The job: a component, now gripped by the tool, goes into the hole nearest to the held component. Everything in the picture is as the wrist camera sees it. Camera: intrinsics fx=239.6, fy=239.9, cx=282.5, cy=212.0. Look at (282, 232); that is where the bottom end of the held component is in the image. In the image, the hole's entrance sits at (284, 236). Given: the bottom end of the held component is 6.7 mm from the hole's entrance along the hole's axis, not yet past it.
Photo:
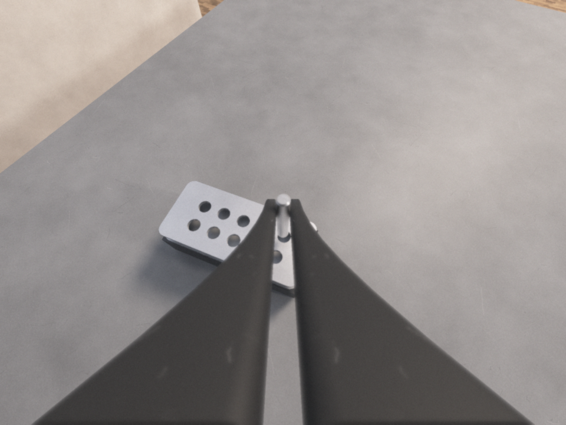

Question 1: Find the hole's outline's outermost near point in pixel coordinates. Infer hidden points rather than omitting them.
(284, 242)
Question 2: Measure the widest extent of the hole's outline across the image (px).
14 px
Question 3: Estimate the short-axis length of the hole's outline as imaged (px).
13 px
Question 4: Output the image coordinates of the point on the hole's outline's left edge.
(277, 236)
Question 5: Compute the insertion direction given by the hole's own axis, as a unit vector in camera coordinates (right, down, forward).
[0.00, 0.42, 0.91]
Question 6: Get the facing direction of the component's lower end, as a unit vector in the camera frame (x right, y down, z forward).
[0.00, 0.42, 0.91]
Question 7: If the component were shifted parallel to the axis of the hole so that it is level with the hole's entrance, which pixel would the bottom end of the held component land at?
(282, 236)
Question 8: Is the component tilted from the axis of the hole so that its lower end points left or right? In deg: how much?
0°
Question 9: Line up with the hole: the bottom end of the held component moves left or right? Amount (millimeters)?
right, 0.8 mm
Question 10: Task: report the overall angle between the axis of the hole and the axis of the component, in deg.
0°
